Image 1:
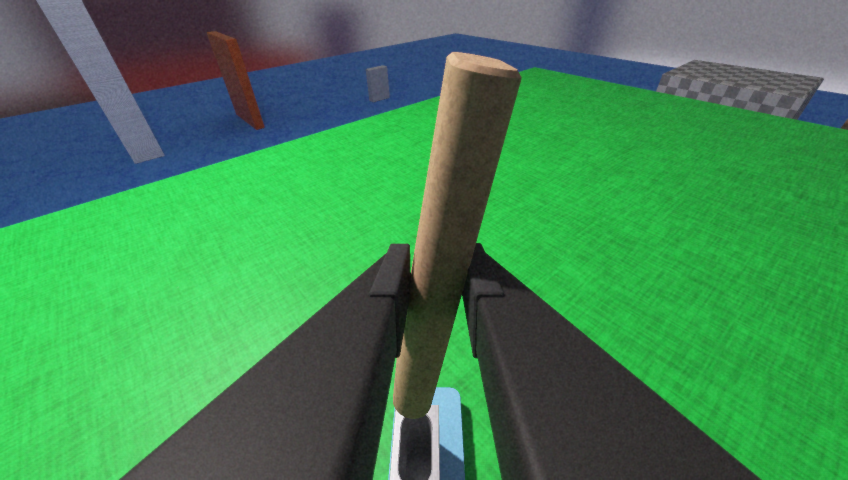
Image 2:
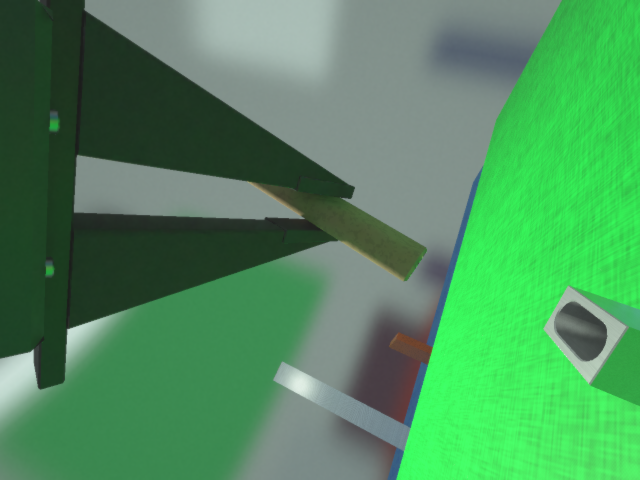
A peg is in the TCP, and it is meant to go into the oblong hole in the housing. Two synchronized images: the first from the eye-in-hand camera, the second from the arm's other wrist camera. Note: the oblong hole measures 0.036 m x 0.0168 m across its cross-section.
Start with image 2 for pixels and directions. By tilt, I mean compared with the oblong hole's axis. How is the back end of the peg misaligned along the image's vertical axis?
Tilted up
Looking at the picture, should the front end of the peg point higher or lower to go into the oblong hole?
higher
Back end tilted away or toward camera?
away
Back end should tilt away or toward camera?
toward
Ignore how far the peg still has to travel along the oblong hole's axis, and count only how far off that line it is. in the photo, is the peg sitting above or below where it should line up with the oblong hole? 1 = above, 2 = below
1
